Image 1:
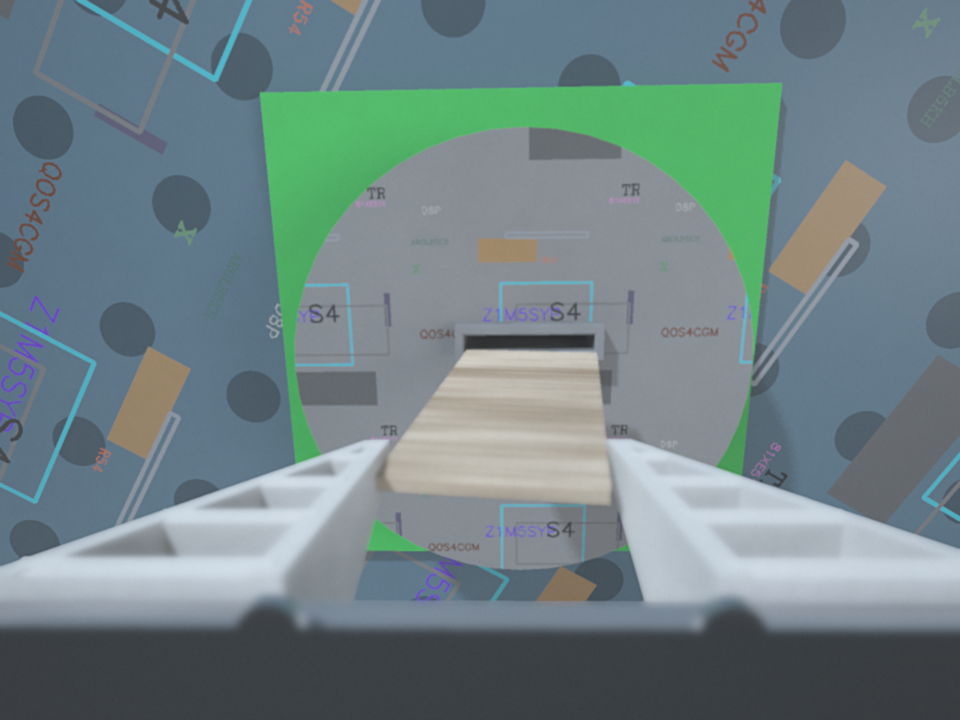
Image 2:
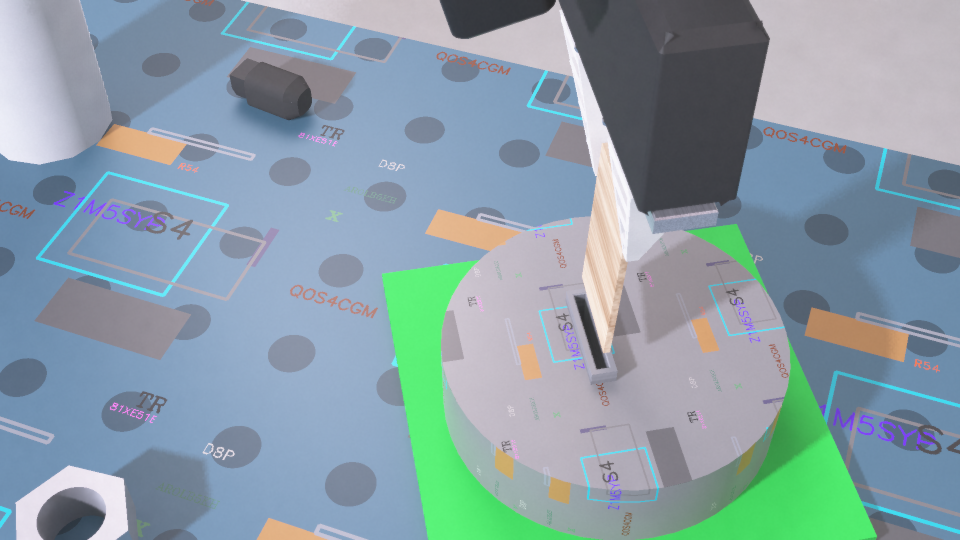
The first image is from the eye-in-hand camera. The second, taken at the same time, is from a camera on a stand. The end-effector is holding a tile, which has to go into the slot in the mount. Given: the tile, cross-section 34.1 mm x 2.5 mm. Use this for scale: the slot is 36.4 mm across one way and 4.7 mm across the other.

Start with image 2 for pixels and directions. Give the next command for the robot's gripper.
Swing the tile's rear end 2° to the left and 7° further from the camera, pivoting on its tip. Move the tile 1 mm to the left. Then slide it straight in.
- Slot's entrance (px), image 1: [529, 343]
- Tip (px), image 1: [530, 355]
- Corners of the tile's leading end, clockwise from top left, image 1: [467, 349], [596, 352], [596, 362], [467, 358]
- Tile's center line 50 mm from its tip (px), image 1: [510, 421]
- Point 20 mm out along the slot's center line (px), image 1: [533, 362]
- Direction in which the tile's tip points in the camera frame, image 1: [0.15, -0.25, 0.96]
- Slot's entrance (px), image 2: [591, 329]
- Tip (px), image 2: [595, 314]
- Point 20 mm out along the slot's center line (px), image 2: [594, 295]
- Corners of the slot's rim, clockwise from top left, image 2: [573, 294], [585, 293], [609, 366], [596, 368]
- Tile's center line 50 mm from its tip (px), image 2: [609, 235]
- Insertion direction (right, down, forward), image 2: [0.00, 0.66, 0.75]
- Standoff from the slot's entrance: 9 mm
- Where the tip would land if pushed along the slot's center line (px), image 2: [594, 329]
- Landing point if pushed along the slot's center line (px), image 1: [529, 347]

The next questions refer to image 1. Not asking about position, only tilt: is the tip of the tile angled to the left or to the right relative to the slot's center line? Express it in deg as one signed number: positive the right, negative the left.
+7

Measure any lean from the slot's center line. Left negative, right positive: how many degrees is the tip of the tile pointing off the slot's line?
7°
